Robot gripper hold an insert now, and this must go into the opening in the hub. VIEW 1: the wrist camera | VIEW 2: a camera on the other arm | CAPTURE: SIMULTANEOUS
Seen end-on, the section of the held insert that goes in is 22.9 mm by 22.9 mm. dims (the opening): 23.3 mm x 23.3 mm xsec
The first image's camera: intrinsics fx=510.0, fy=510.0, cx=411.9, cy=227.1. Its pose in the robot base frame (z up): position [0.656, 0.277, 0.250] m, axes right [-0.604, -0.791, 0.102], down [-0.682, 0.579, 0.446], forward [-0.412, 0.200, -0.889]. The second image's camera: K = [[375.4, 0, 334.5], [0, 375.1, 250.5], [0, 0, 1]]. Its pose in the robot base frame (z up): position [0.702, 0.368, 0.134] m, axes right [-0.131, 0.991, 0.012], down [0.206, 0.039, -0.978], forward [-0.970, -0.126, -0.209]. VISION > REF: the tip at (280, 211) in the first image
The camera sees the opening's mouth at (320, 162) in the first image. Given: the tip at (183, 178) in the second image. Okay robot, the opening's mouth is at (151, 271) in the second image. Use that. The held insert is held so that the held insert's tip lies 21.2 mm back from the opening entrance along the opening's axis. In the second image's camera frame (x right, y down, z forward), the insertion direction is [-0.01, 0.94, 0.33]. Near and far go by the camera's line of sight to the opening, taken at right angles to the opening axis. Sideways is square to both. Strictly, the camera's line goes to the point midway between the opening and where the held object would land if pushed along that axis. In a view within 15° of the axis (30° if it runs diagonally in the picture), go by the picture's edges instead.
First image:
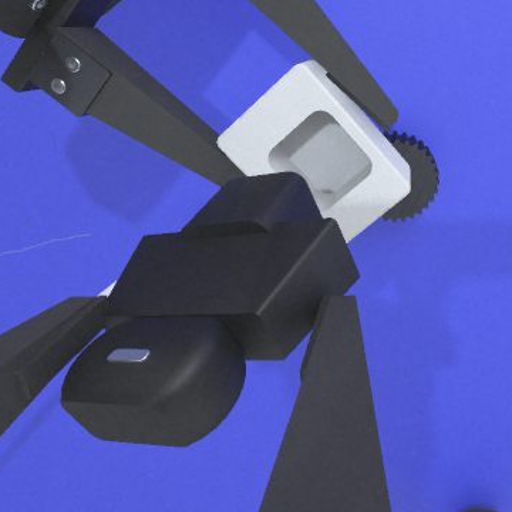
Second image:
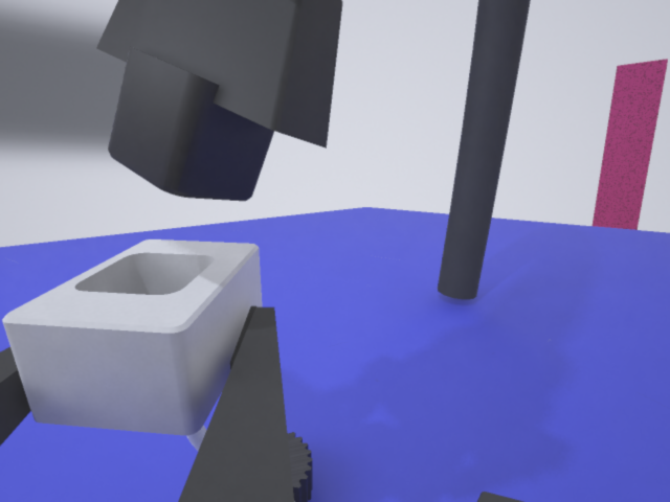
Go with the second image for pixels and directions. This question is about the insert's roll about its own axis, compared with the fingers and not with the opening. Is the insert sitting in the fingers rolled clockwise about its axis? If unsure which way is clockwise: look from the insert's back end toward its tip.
no

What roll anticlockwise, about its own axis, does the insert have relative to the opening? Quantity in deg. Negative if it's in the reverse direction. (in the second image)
-26

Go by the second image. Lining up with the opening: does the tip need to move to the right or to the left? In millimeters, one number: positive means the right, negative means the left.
-9

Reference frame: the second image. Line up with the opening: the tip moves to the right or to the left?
left

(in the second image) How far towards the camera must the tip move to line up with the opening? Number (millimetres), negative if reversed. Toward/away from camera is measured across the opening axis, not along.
-4

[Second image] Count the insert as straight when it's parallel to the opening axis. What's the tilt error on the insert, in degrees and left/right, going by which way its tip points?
20° left

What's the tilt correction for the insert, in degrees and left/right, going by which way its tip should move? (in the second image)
20° right

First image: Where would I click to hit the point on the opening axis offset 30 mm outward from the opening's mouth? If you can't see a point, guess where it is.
(299, 195)

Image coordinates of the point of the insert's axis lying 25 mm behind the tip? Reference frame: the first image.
(230, 279)

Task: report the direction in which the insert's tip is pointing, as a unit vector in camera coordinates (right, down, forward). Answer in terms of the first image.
[0.23, -0.60, 0.76]

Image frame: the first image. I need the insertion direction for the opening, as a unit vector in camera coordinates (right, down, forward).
[-0.01, -0.37, 0.93]

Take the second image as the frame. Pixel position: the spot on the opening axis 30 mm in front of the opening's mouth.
(129, 134)

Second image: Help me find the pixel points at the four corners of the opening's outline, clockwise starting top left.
(64, 290), (133, 252), (220, 255), (174, 296)

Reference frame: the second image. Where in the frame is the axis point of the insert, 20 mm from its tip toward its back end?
(210, 82)

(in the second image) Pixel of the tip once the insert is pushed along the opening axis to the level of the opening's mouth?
(194, 271)

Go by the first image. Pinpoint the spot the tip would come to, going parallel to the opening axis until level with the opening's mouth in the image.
(297, 186)

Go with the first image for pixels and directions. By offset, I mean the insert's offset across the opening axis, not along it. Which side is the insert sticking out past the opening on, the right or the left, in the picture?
left

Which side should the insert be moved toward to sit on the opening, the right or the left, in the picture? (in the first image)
right

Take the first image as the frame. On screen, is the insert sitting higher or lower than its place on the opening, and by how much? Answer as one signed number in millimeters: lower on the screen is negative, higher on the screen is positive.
-7 mm
